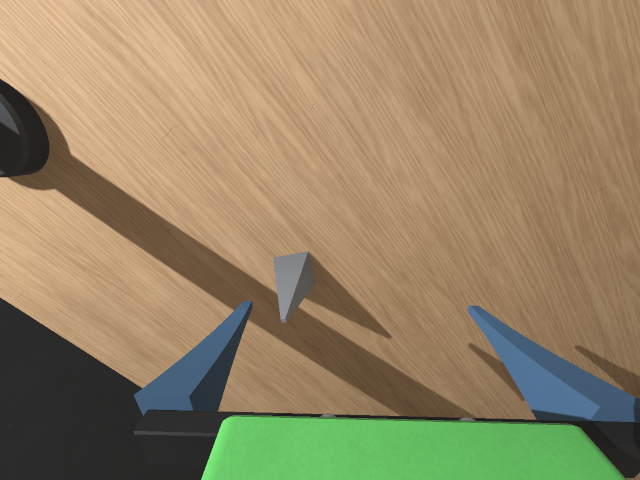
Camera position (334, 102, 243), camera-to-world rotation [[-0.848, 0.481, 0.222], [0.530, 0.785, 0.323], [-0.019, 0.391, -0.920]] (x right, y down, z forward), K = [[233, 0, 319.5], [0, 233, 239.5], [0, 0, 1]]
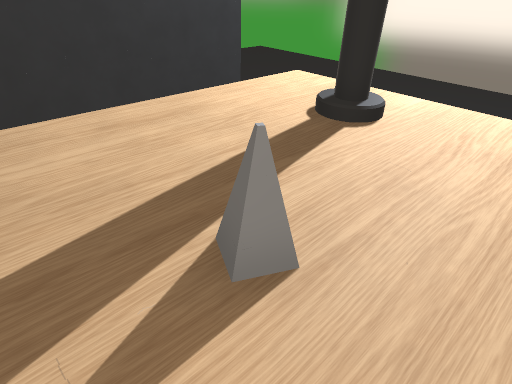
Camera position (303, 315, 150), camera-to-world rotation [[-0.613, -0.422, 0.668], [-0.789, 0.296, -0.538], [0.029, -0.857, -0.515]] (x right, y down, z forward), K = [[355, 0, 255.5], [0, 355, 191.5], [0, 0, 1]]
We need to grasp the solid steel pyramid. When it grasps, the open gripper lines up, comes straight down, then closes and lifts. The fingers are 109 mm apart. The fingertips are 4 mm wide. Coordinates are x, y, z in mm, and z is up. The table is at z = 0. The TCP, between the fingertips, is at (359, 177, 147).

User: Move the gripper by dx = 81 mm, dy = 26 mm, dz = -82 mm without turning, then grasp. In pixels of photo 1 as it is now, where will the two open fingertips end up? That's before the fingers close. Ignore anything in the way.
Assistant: (227, 302) and (342, 305)

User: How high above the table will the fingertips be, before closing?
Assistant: 64 mm

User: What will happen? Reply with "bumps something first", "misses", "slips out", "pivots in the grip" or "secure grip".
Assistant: secure grip
